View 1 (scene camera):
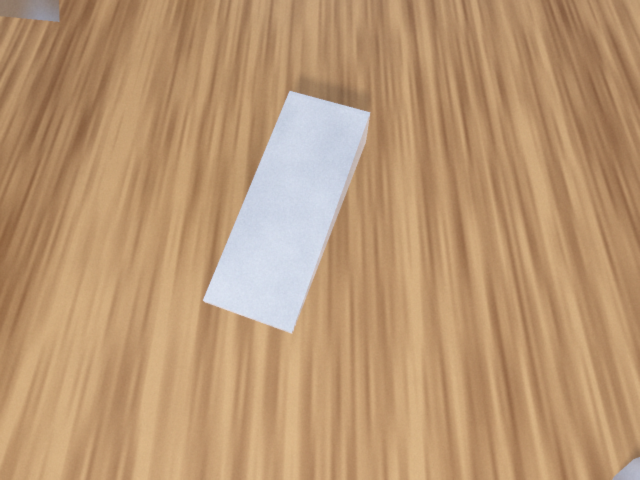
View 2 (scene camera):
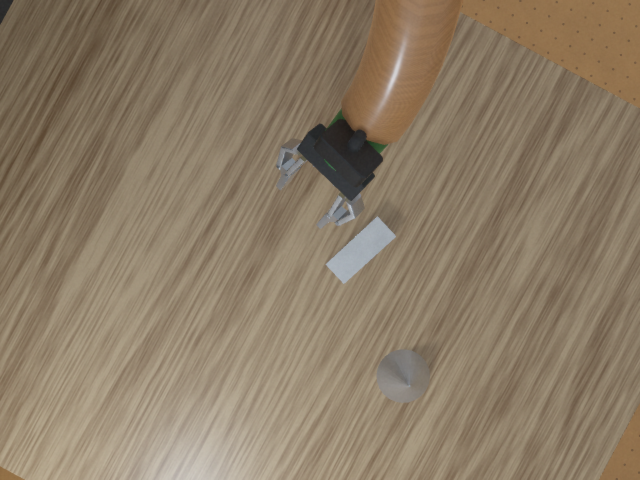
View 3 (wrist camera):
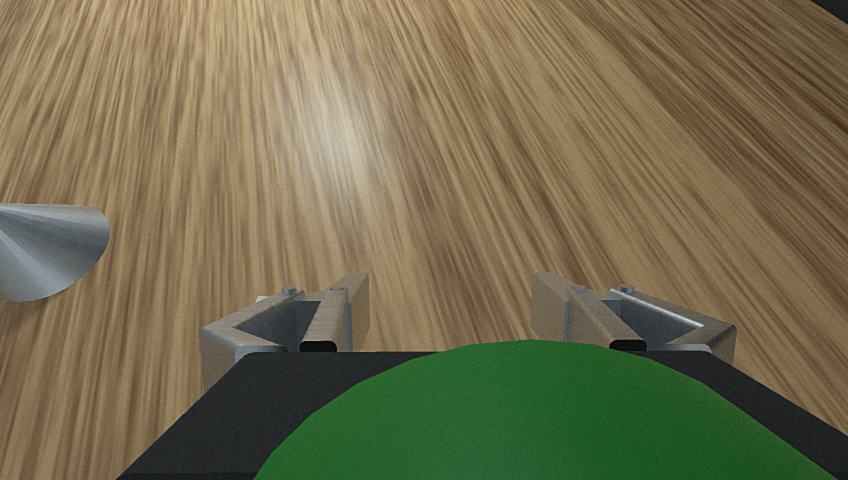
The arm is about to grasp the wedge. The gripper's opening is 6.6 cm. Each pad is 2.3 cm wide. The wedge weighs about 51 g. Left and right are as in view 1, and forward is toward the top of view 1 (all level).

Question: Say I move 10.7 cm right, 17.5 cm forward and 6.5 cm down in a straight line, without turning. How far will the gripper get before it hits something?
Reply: All the way
